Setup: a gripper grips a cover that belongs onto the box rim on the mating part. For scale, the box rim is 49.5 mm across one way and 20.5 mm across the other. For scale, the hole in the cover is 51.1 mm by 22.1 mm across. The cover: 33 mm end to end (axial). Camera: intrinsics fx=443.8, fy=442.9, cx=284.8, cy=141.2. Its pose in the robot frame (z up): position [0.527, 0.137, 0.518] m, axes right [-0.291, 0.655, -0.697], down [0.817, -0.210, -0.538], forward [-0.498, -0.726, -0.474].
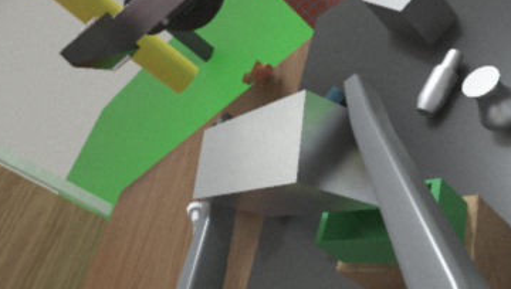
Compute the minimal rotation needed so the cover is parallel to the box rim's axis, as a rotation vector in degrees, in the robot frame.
[-2, -17, 0]
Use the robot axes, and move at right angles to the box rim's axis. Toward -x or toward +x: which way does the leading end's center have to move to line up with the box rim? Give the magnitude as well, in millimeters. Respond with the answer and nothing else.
3.9 mm +x
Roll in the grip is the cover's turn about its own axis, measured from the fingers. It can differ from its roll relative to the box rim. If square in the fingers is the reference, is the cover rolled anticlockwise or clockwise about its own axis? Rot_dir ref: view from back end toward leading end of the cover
clockwise
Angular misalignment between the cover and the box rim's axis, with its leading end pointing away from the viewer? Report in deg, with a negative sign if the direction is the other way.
8
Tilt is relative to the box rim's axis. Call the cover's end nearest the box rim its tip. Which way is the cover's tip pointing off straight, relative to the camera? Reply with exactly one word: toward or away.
away
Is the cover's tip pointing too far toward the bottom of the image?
No
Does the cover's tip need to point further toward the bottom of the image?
Yes
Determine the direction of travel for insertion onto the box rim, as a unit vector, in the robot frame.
[0.00, 0.00, -1.00]
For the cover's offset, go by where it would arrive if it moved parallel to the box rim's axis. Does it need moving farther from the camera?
No.
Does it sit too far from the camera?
Yes.
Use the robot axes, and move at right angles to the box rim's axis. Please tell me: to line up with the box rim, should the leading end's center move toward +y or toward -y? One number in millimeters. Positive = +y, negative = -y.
5.6
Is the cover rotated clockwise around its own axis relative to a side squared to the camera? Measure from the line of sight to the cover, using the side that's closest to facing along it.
no
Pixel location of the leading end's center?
x=324, y=177
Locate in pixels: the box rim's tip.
x=372, y=214
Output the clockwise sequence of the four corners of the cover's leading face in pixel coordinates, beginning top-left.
x=279, y=154, x=389, y=127, x=385, y=208, x=272, y=216
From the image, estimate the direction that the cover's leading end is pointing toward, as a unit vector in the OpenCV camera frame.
[0.77, 0.27, 0.57]
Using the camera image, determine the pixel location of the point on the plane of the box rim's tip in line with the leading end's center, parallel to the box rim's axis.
x=361, y=205
